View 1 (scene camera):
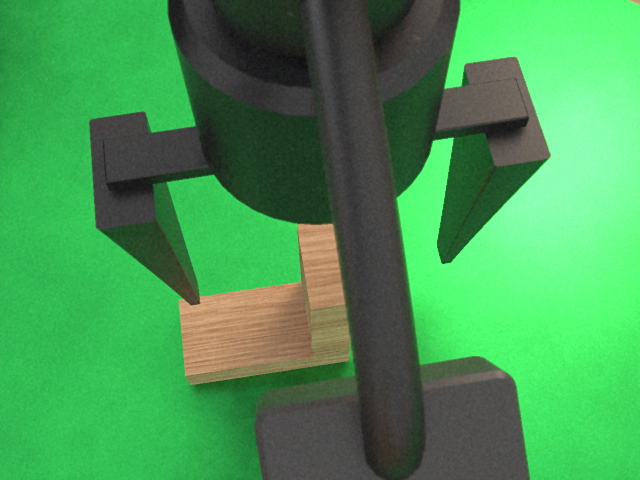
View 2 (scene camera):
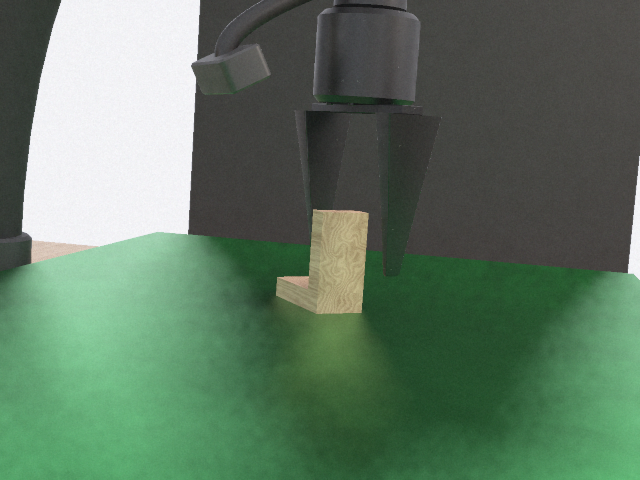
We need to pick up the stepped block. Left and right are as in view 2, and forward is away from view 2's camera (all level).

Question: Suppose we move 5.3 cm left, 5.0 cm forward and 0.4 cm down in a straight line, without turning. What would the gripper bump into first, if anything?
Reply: The stepped block
